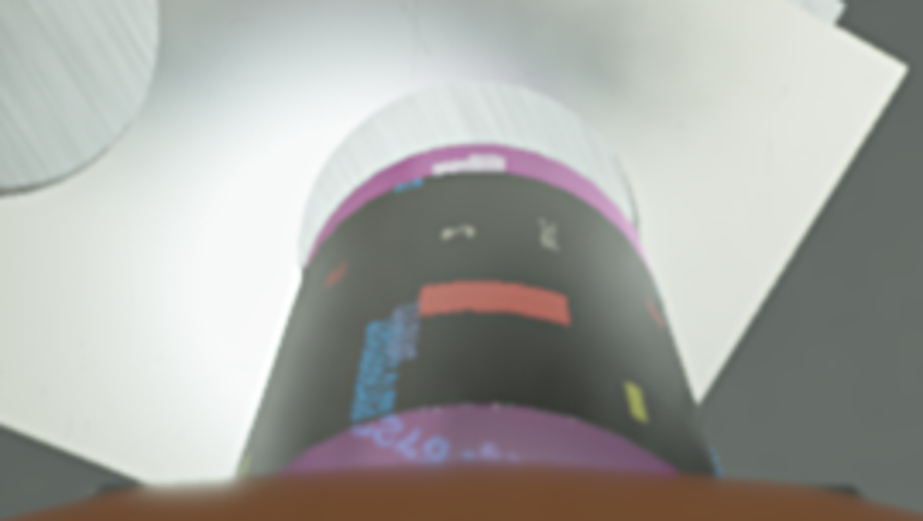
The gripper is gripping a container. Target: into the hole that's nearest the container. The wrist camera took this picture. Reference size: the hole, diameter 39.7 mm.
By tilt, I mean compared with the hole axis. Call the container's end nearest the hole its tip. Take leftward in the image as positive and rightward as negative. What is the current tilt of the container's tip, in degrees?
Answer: -4.7°

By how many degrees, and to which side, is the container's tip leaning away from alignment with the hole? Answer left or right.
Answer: 4.7 degrees, right

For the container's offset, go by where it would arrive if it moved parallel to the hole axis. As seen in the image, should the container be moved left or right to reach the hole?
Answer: Right

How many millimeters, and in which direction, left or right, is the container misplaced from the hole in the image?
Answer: 1 mm, left

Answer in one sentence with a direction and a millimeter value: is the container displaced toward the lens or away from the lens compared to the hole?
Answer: It is displaced 2 mm away from the lens.

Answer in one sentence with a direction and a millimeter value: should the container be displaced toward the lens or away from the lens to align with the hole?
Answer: It should be displaced 2 mm toward the lens.
